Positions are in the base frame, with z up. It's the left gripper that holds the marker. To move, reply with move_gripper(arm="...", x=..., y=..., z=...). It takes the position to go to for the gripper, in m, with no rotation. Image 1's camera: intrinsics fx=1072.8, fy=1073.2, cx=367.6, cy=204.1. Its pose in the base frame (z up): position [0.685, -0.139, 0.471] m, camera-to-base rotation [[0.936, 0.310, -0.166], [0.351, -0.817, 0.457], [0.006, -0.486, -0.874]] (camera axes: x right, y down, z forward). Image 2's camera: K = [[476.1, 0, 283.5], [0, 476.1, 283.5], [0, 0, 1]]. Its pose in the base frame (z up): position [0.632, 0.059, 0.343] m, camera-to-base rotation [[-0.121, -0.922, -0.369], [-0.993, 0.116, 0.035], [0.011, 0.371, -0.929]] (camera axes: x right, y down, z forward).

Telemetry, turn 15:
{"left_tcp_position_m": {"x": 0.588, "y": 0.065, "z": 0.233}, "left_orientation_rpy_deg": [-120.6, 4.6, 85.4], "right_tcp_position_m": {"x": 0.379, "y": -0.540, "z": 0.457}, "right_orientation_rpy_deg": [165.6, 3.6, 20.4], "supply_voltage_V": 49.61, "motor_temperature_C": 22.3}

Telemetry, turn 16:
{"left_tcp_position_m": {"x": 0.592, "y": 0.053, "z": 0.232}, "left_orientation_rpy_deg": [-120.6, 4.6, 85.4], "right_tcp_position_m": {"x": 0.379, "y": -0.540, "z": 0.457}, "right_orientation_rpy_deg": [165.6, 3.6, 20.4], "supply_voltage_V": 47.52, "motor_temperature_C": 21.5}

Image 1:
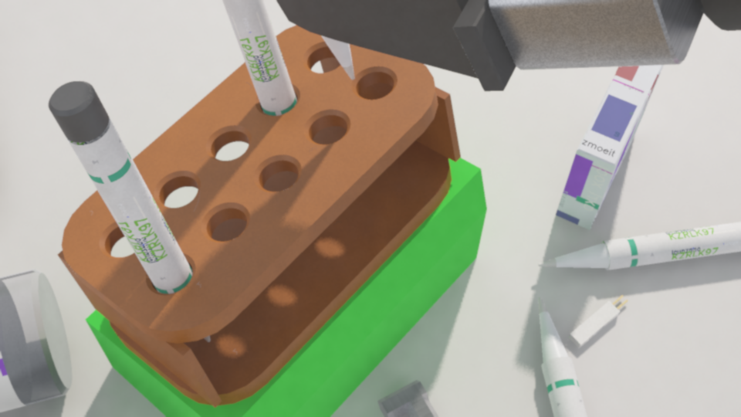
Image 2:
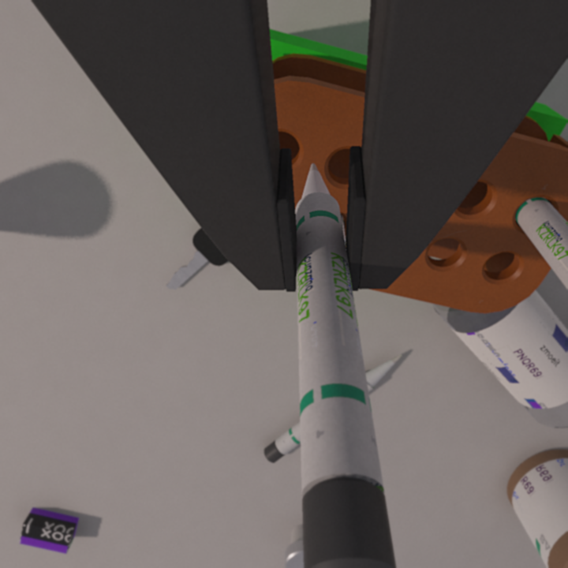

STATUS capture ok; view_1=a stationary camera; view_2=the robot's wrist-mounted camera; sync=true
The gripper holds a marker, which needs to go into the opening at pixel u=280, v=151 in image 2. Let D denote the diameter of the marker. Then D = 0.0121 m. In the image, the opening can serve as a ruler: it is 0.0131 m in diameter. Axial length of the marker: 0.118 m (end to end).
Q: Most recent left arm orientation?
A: [-120.6, 4.6, 85.4]
